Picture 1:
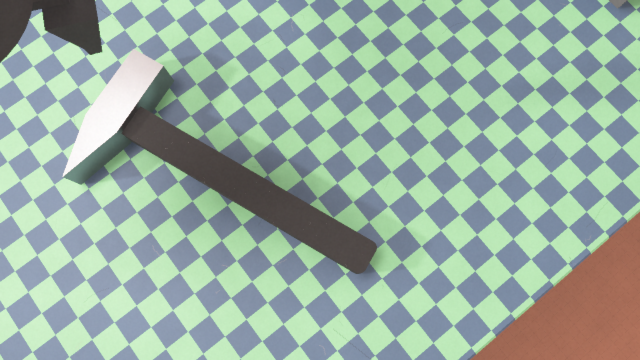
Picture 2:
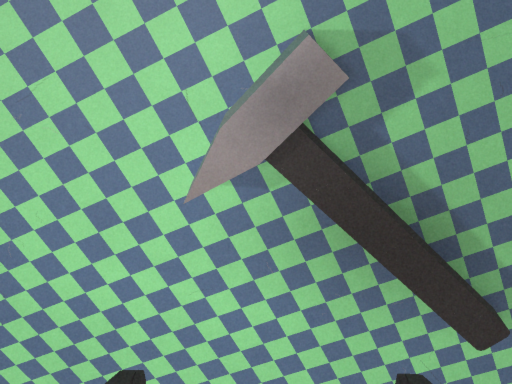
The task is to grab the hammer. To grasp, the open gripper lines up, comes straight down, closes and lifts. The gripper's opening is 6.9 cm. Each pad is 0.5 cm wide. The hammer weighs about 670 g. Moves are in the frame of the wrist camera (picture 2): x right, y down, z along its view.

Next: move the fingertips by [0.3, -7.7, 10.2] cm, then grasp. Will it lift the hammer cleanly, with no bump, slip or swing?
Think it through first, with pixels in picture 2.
Open fingertips: [204, 143] and [335, 142]
Their height above the table: 3.4 cm
Way in: clear.
Between the pads: nothing. They close 0.5 cm short of it.
Answer: No.
